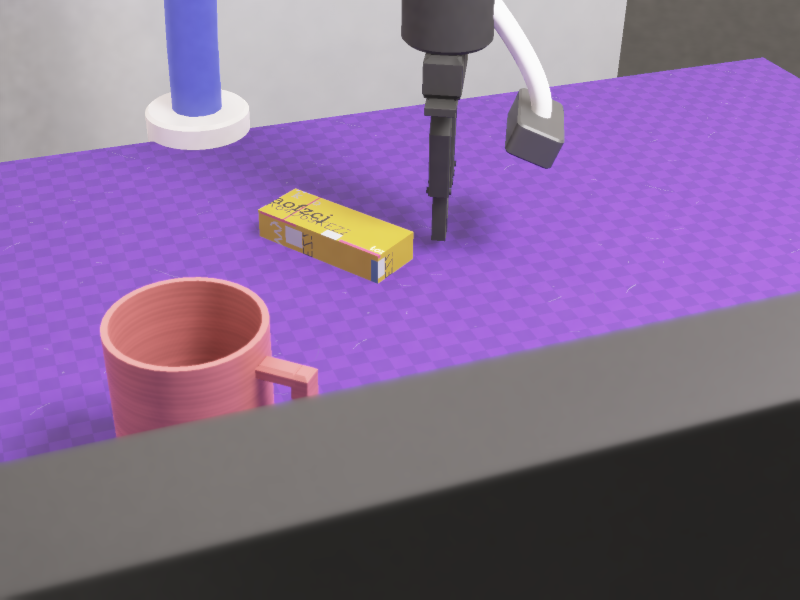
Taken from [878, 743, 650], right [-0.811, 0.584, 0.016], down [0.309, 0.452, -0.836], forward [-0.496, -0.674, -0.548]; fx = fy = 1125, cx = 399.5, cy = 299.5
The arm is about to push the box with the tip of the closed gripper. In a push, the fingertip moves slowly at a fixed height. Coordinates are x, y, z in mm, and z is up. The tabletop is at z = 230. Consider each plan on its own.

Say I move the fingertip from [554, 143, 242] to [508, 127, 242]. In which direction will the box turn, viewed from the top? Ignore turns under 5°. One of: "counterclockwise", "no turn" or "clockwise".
clockwise

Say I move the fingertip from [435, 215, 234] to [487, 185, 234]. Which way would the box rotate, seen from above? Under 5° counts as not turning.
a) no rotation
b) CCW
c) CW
c

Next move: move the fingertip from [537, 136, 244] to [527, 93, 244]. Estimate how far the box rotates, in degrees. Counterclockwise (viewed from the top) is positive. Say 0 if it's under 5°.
-13

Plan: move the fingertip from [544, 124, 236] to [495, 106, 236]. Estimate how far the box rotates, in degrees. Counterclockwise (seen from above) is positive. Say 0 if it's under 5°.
-35

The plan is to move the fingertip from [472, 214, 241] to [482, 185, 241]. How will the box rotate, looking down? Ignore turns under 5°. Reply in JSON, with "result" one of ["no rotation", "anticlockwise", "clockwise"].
{"result": "no rotation"}

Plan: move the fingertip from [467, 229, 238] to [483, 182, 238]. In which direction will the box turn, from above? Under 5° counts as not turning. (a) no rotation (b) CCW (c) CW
a
